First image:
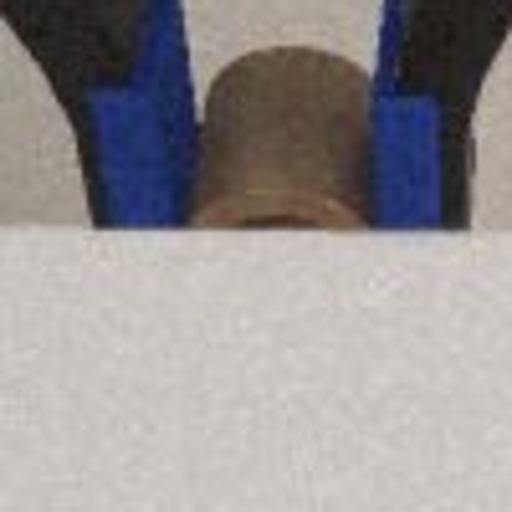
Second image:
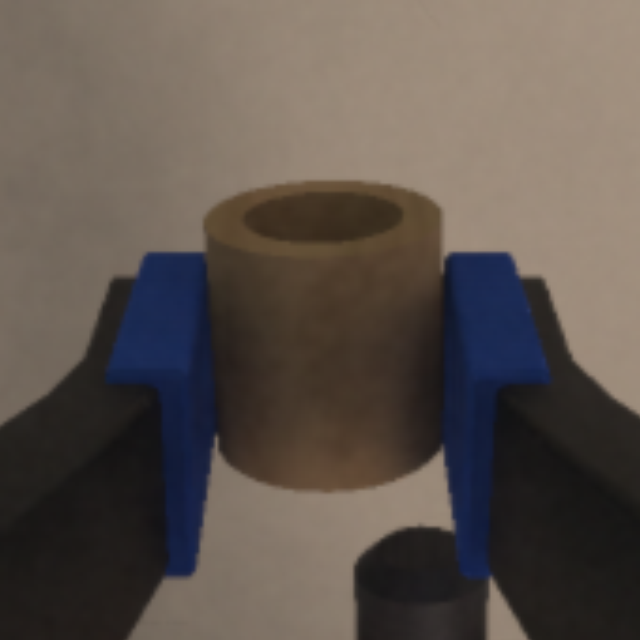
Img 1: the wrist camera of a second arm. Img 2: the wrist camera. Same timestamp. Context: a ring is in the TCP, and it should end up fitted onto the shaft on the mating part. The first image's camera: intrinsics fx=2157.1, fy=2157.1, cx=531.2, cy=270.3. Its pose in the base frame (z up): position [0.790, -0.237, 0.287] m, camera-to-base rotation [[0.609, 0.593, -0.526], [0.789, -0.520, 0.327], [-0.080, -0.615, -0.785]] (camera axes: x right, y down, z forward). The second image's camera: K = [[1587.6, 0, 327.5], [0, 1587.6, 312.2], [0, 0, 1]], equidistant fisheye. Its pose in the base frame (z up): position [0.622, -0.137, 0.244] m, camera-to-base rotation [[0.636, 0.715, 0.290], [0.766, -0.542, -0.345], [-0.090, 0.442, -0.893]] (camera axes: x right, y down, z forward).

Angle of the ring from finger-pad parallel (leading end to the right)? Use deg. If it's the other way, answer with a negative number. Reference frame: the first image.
2
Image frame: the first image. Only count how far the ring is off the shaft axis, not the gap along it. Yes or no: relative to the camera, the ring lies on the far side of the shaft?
Yes
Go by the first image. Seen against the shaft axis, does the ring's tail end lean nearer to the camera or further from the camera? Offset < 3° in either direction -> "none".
none
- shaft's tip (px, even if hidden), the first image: (353, 307)
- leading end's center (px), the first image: (282, 261)
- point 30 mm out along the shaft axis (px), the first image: (370, 80)
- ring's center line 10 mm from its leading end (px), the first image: (290, 185)
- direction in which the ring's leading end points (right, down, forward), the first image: [0.00, 0.74, -0.67]
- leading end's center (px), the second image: (330, 439)
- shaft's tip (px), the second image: (421, 548)
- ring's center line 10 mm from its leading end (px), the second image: (327, 329)
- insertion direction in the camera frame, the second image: [0.03, 0.93, 0.38]
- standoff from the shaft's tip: 9 mm
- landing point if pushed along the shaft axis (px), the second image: (333, 530)
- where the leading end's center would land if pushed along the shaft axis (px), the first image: (274, 331)
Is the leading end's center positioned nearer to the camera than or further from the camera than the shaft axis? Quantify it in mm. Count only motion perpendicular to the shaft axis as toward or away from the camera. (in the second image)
3 mm further
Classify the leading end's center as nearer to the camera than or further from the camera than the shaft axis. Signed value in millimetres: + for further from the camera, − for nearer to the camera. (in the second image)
3
